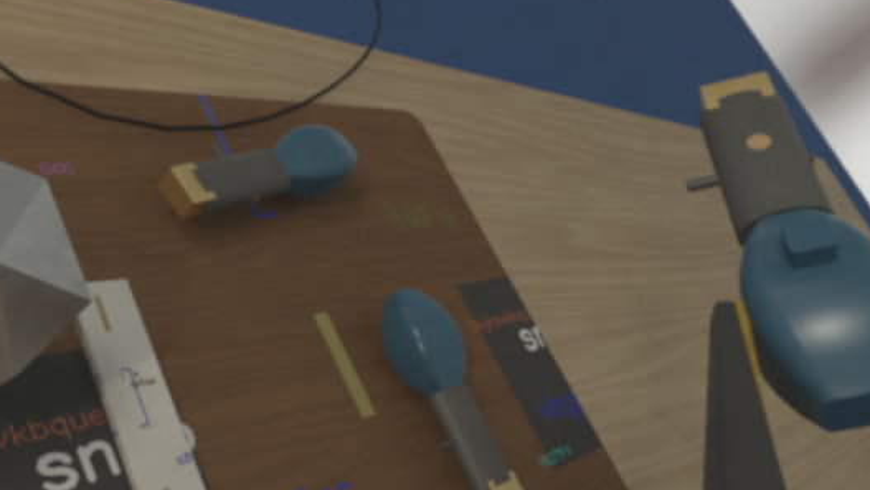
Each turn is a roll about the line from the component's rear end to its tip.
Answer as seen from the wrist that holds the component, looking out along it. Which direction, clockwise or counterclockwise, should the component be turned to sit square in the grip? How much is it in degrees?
16° clockwise

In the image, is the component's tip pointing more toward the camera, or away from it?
Away

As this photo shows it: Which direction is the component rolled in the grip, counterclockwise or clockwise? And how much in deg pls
16° counterclockwise
